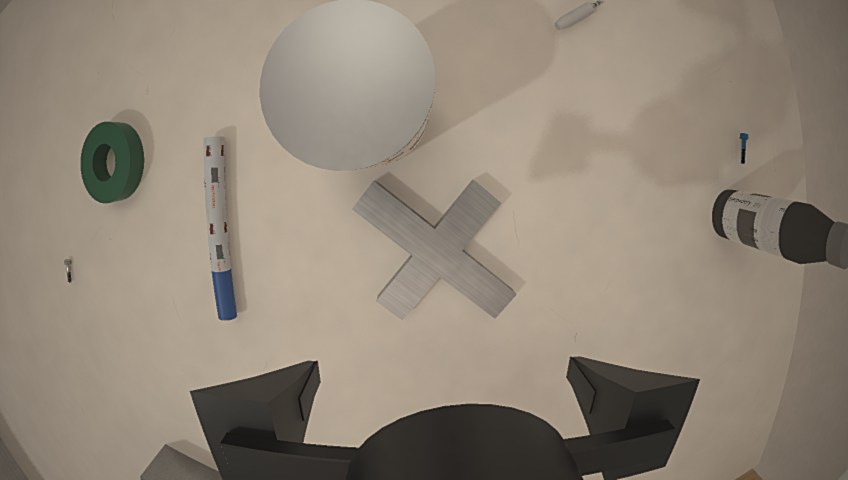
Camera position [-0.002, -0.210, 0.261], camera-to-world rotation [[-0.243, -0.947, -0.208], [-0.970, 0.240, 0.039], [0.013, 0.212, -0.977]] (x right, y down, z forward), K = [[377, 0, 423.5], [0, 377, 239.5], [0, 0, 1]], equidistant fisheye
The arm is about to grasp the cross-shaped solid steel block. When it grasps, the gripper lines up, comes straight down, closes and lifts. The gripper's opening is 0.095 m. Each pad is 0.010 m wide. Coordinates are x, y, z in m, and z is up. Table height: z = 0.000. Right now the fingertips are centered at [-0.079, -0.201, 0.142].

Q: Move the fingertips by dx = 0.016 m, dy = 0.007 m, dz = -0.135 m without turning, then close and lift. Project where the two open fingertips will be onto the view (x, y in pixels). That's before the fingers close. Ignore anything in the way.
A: [349, 249] and [485, 249]

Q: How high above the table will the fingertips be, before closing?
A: 0.007 m

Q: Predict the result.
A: It's held firmly, and lifts cleanly.
